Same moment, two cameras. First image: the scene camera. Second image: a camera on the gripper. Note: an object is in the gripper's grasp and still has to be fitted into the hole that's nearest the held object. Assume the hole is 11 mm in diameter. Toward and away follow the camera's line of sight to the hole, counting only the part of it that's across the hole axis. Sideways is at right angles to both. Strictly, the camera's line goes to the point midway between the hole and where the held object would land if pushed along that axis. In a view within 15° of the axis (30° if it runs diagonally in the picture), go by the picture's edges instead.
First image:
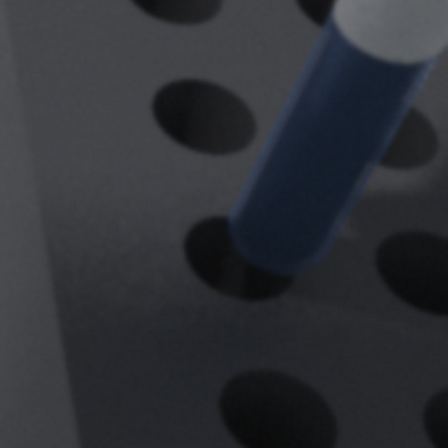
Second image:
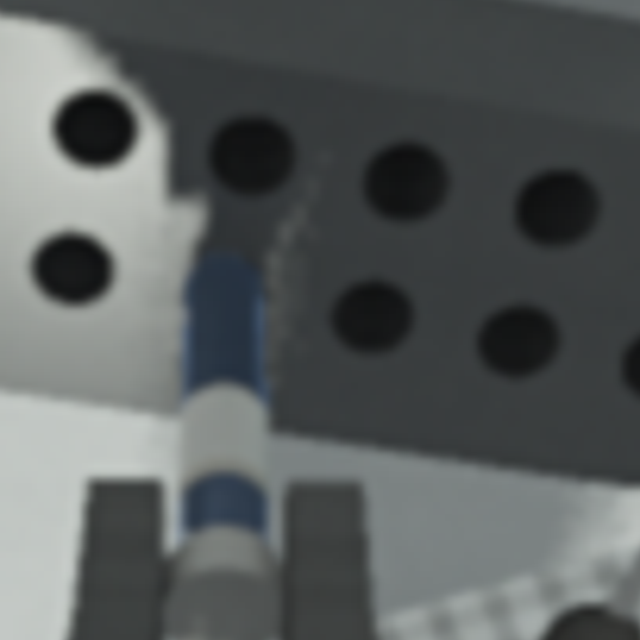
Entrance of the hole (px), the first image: (238, 257)
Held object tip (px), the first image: (274, 239)
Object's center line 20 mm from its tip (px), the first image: (345, 107)
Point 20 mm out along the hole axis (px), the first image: (312, 125)
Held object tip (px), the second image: (223, 282)
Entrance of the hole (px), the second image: (224, 293)
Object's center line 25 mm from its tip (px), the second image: (223, 391)
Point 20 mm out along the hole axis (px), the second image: (222, 373)
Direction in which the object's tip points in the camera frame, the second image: [-0.03, -0.49, 0.87]
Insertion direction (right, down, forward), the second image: [-0.02, -0.45, 0.89]
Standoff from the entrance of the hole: 2.5 mm
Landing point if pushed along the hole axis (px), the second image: (223, 273)
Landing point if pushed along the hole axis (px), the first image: (266, 255)
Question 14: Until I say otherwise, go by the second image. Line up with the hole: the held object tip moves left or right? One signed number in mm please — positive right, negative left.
0.2
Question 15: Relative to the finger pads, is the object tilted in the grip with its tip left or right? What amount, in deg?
0.7° left
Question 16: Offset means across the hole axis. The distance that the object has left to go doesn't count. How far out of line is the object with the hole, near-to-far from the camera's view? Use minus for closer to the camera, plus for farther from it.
-2.9 mm
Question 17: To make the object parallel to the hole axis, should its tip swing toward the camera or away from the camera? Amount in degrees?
1.9° away
